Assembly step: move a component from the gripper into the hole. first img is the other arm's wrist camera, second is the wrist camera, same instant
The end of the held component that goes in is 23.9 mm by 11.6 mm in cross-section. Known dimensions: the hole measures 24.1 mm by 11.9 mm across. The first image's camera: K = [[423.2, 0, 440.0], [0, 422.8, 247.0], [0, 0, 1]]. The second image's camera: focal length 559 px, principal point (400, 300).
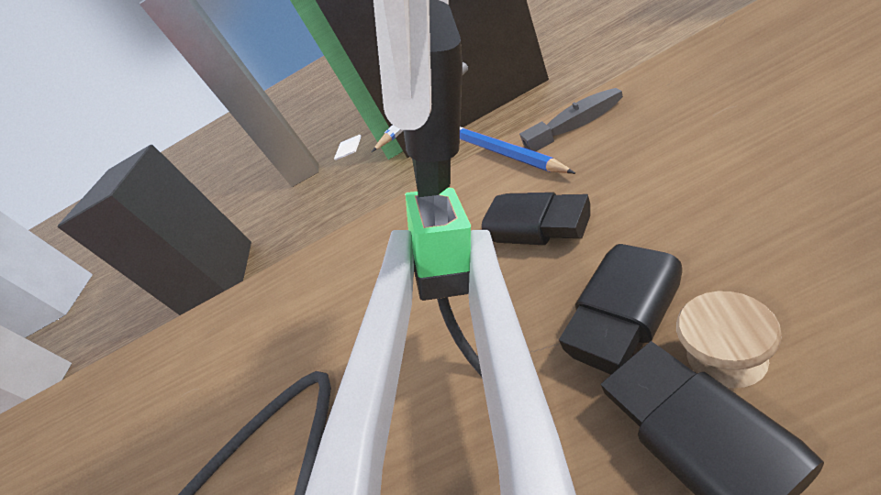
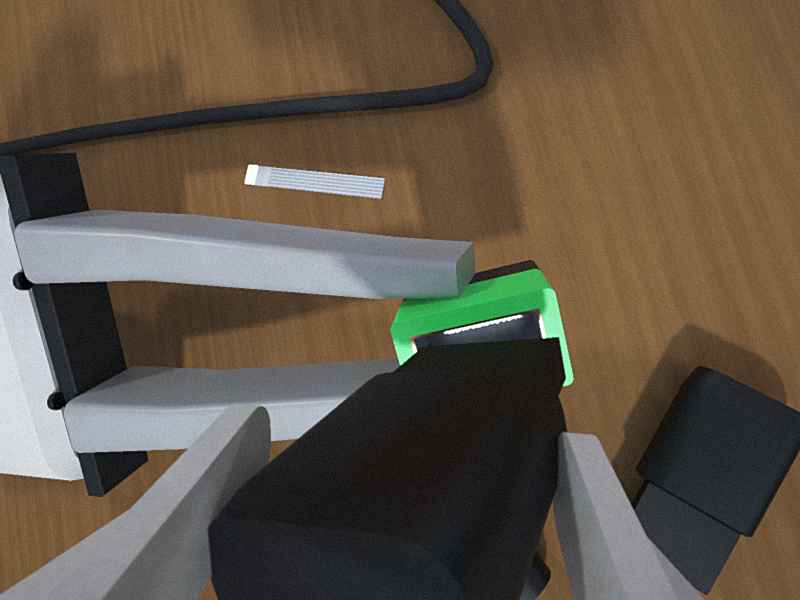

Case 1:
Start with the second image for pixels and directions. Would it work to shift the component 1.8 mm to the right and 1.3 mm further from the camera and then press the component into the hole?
Not yet. That move goes the wrong way. Tilt the component's tail end 19 degrees to the right, pivoting on its leading end. Roll it 2 degrees anticlockwise, as seen from its tail end. Shift the component 1.8 mm to the left and 1.3 mm further from the camera. Then slide it straight in.
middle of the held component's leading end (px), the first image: (430, 172)
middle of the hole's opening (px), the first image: (435, 208)
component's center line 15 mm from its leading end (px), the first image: (429, 138)
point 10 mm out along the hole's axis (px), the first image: (434, 184)
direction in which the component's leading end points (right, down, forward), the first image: [0.01, 0.60, 0.80]
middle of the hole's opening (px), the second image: (481, 354)
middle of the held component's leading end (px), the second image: (493, 373)
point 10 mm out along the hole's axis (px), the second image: (482, 373)
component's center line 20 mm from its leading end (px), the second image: (451, 430)
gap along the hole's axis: 14.1 mm
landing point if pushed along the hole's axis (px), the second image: (489, 346)
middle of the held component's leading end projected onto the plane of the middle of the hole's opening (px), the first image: (432, 206)
